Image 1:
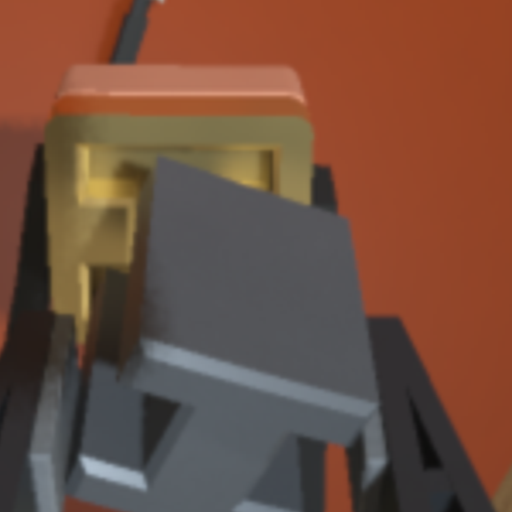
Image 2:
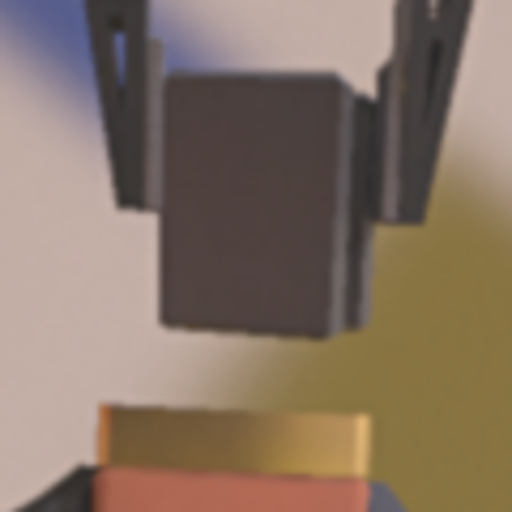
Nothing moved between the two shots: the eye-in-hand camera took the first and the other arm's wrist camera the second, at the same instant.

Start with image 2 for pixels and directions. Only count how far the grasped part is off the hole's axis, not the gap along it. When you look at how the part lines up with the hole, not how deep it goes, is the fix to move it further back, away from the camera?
No

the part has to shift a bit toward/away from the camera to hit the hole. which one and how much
toward, 3.6 mm

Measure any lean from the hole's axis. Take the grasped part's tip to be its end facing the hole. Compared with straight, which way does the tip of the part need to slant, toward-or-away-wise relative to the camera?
Toward the camera

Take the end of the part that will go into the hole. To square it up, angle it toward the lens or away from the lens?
Toward the lens

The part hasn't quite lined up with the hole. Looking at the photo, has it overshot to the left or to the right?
It has overshot to the right.
